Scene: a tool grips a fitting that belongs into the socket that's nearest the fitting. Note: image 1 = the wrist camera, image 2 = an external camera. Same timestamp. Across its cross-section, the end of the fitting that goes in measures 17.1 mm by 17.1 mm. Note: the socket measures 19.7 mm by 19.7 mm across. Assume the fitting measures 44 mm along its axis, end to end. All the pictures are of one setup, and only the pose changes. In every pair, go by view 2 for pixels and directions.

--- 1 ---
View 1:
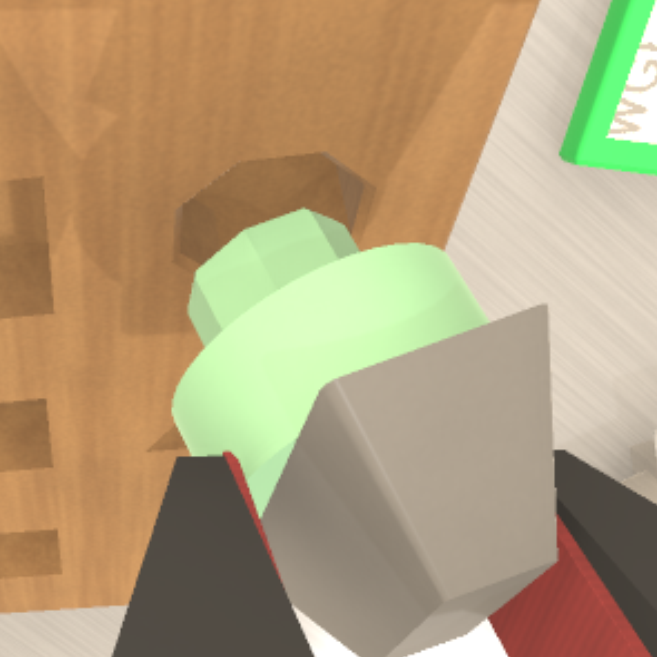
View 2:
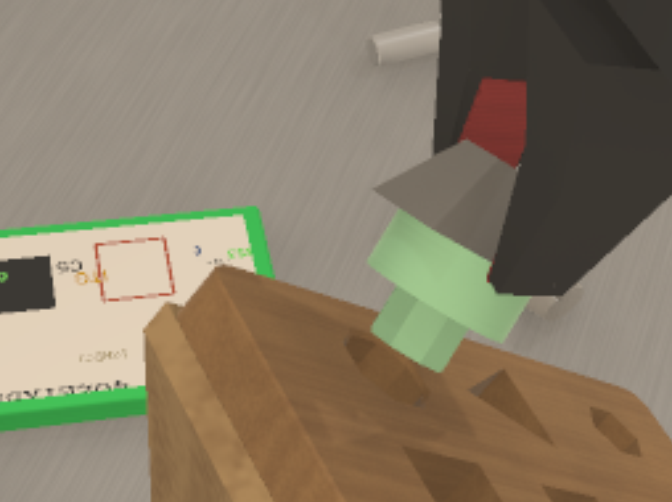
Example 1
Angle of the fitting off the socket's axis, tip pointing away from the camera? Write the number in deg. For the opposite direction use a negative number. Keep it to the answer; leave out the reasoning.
-16
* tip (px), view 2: [405, 350]

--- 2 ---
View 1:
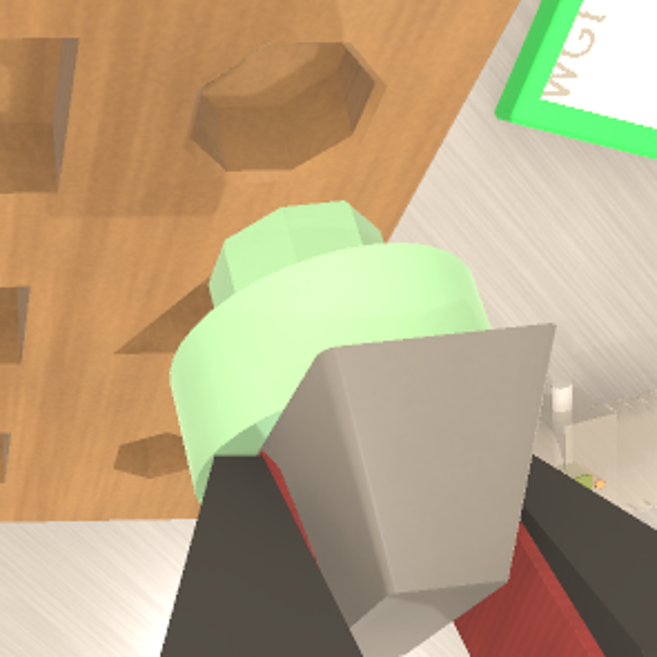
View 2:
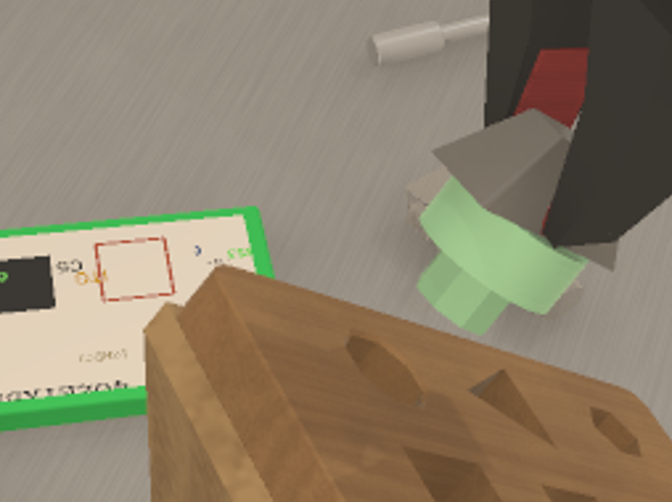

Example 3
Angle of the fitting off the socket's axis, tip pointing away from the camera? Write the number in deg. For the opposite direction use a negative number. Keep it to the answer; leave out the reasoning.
-6
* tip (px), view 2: [449, 307]

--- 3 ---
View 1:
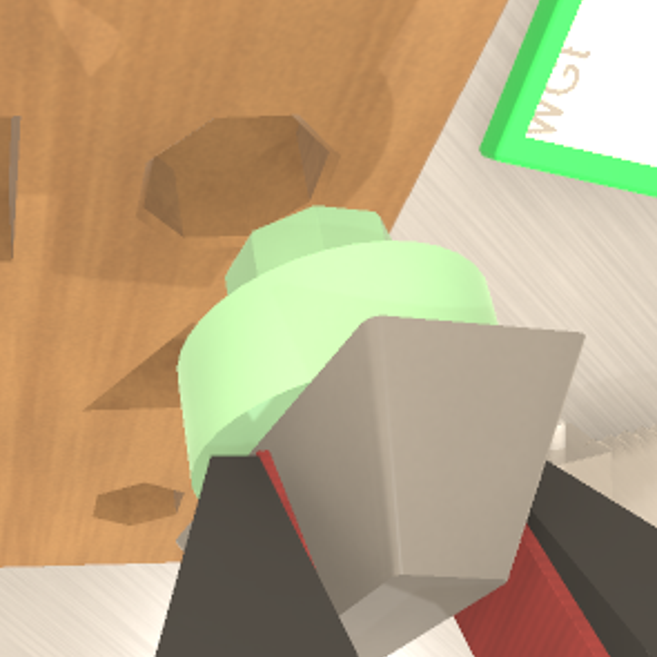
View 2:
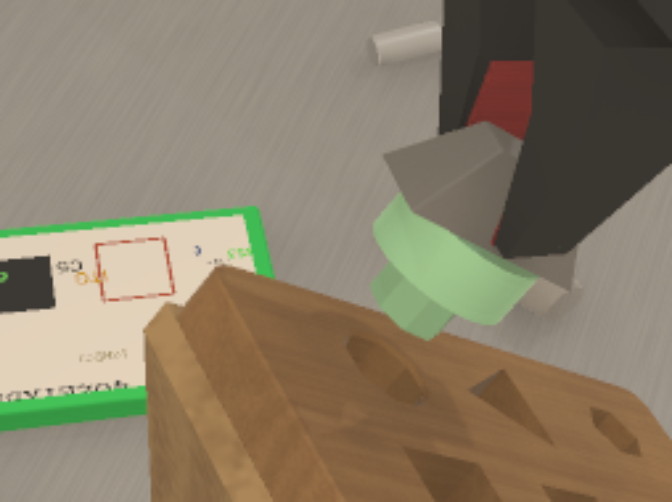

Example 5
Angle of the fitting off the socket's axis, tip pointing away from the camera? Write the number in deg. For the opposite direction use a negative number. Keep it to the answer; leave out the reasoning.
0
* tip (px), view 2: [403, 310]

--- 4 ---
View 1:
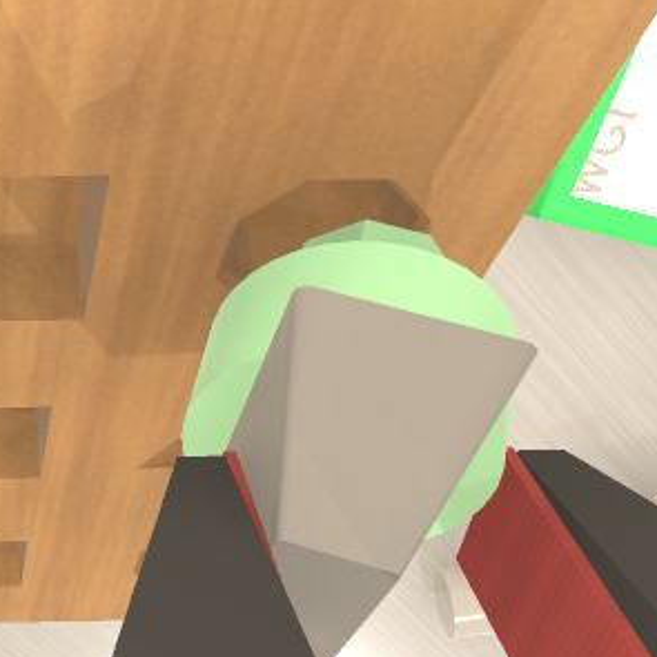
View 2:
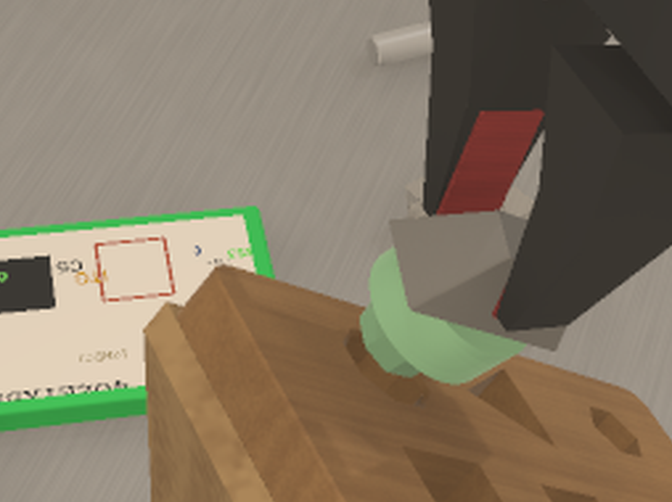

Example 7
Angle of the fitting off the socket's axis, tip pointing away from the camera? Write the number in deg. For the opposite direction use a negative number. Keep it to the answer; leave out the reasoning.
+14
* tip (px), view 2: [389, 339]

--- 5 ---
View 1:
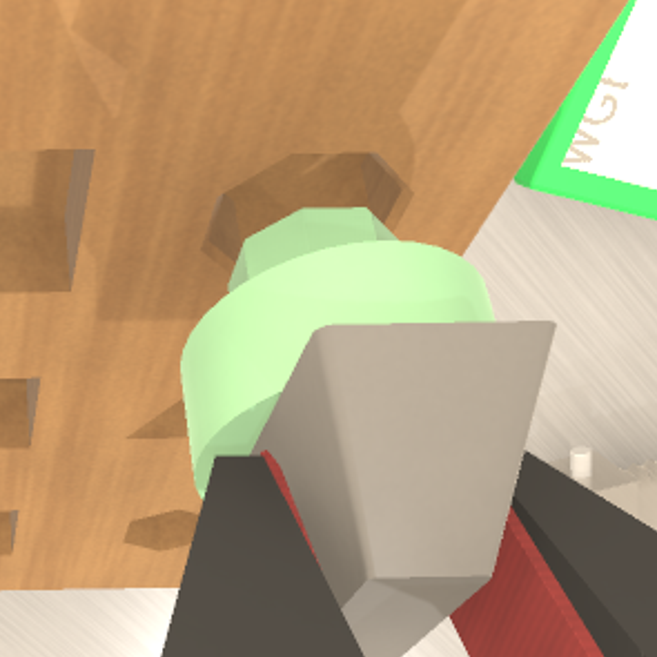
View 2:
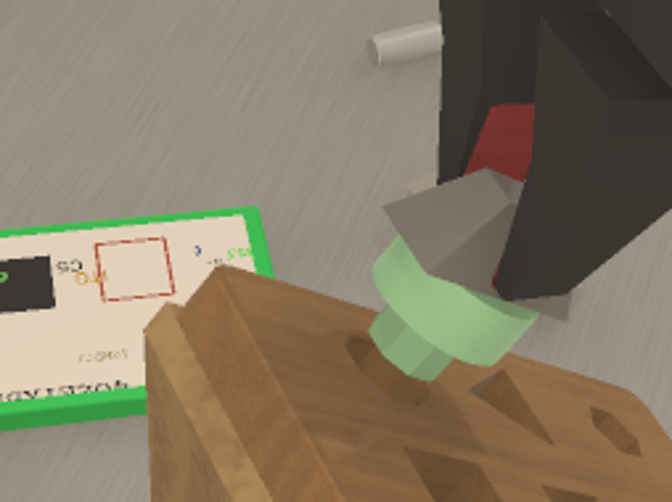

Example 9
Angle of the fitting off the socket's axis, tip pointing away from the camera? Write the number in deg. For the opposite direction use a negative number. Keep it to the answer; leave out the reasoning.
0
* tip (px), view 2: [401, 351]

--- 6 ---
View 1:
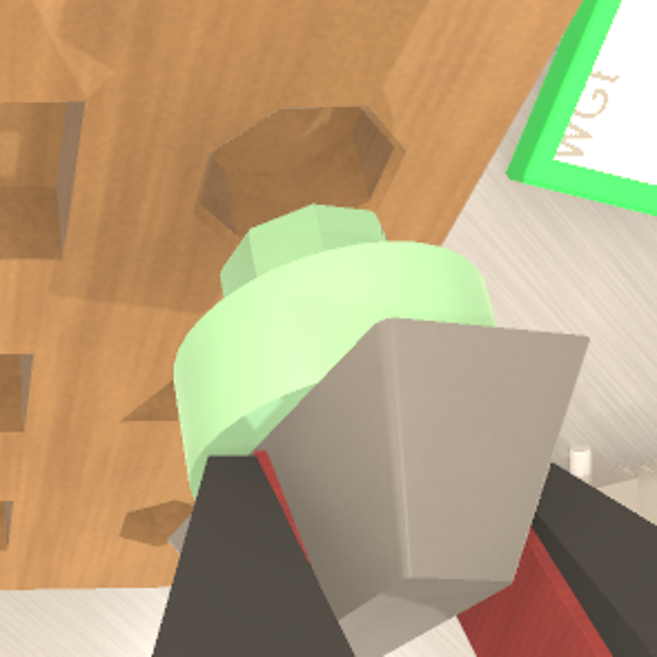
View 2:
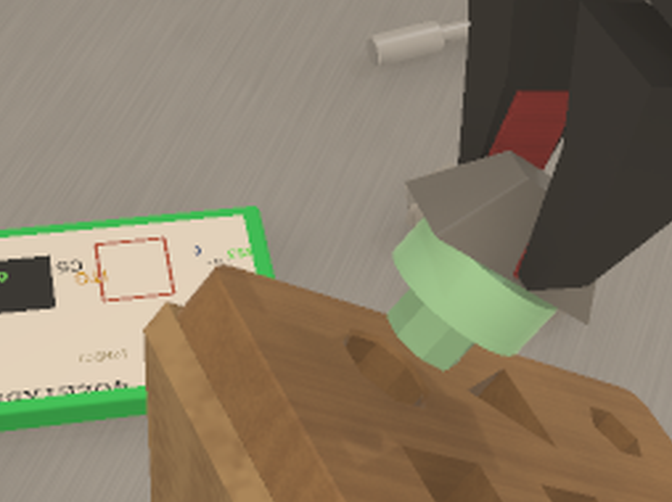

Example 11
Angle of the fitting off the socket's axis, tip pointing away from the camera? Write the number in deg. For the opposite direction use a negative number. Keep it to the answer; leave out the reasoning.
-3
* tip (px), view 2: [419, 341]
